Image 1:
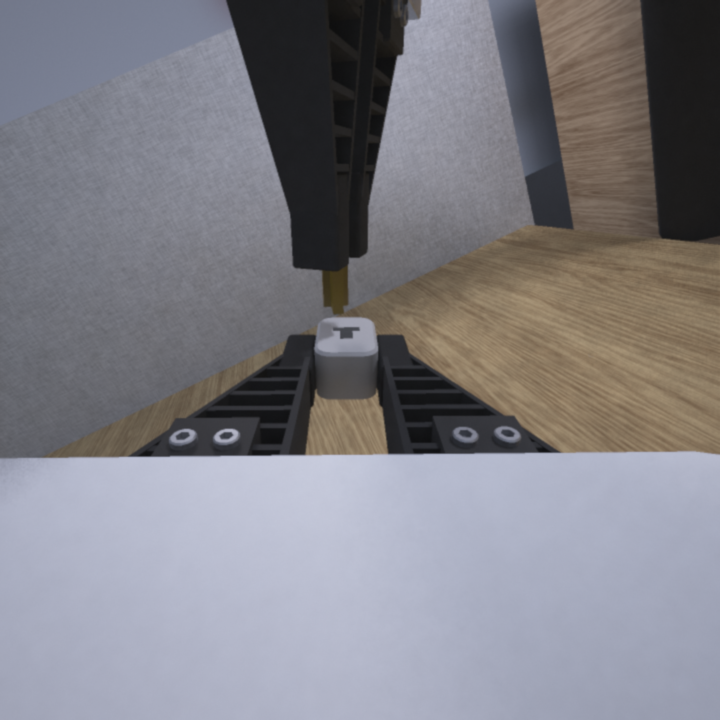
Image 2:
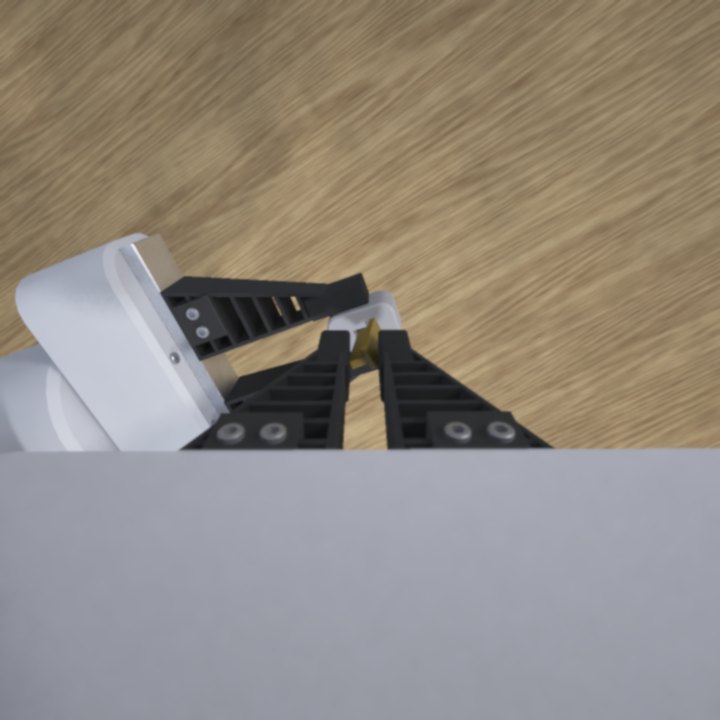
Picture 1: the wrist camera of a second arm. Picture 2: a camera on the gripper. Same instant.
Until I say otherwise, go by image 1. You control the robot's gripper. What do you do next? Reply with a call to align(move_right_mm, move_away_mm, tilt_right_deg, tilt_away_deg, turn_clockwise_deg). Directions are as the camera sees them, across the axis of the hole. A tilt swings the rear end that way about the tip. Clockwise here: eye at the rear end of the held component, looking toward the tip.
align(3.0, -3.5, 0, 5, 9)

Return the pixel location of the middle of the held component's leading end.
(336, 309)

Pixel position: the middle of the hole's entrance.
(346, 332)

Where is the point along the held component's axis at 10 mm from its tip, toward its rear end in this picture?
(336, 280)

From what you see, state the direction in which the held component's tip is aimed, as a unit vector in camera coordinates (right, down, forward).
[-0.01, 0.84, 0.54]

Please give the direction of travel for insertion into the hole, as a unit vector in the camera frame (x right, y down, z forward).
[-0.01, 0.89, 0.46]

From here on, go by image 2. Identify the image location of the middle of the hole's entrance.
(365, 332)

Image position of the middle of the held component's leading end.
(370, 329)

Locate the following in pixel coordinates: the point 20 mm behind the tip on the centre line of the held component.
(362, 354)

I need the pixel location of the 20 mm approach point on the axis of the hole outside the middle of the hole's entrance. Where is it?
(362, 355)

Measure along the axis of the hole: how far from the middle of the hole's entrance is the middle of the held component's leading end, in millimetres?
6.7 mm

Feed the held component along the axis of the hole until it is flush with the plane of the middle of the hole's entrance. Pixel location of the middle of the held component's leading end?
(371, 322)

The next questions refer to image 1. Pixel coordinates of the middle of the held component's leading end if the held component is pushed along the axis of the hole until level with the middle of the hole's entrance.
(337, 328)

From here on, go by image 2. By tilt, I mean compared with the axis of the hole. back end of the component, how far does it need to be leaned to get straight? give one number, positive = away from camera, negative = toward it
-2°
